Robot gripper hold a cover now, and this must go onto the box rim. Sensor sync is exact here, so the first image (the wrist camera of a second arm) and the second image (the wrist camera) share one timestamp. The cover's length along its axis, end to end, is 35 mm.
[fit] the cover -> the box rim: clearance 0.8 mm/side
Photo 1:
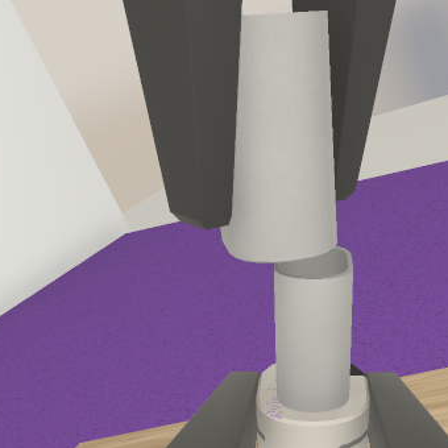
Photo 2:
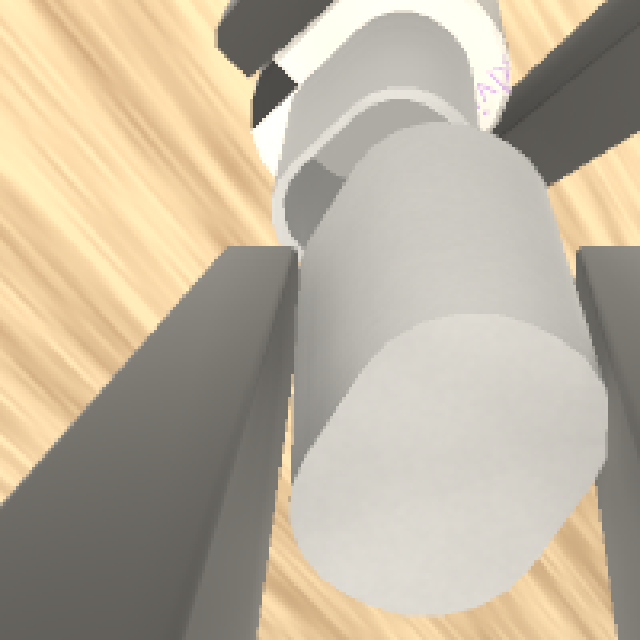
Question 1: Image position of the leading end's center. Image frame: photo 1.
[278, 241]
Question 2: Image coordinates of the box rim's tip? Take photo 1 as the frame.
[313, 260]
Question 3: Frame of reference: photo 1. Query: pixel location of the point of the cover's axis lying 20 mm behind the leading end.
[268, 119]
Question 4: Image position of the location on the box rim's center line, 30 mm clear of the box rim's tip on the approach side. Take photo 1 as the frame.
[314, 74]
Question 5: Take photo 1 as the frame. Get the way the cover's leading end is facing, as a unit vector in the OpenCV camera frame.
[0.05, 0.89, 0.46]
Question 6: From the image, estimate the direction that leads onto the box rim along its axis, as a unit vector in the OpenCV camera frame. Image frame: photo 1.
[-0.01, 0.89, 0.46]
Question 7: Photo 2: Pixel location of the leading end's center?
[423, 251]
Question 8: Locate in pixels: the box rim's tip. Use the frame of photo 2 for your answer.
[376, 188]
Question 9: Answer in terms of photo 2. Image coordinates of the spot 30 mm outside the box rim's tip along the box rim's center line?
[370, 337]
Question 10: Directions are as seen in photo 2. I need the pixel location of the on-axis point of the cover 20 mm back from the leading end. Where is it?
[436, 364]
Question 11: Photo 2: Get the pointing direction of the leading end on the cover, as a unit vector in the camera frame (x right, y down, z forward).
[-0.05, -0.42, 0.91]
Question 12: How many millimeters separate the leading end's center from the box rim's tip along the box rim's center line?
3.3 mm
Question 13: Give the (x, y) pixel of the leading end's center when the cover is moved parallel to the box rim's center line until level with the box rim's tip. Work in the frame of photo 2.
[422, 237]
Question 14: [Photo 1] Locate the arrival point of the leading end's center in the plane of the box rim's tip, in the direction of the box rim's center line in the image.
[278, 259]
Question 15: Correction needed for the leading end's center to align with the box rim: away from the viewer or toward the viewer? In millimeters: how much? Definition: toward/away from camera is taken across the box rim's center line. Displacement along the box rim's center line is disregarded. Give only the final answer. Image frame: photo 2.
4.6 mm toward
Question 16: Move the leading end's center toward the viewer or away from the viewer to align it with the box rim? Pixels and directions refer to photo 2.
toward
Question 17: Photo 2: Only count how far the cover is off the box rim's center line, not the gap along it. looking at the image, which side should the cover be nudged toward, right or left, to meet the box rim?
left
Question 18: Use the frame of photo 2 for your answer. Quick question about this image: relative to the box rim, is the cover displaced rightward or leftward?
It's displaced rightward.
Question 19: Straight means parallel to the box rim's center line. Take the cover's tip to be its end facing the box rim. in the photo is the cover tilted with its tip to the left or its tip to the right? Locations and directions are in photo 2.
left
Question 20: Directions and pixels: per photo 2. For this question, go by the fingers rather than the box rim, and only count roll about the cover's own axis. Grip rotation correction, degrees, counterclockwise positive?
+31°
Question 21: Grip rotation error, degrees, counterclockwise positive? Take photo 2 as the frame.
-31°
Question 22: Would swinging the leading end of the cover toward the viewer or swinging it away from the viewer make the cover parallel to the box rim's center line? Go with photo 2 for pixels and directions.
away
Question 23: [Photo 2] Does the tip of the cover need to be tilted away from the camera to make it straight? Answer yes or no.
yes
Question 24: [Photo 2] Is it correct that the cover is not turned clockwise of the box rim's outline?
Yes
